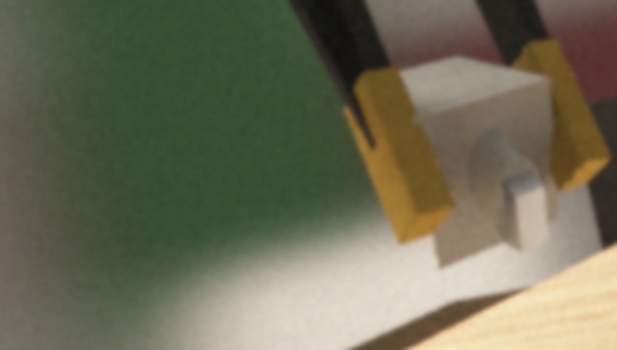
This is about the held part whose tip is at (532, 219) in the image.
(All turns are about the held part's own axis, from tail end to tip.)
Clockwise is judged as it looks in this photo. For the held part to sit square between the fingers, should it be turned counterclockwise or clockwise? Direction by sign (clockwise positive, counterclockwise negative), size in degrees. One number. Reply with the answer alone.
7

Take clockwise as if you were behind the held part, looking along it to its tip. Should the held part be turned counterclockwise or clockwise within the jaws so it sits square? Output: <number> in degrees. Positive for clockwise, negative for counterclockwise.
-7

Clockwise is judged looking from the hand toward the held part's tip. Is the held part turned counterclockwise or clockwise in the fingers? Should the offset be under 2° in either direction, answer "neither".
clockwise
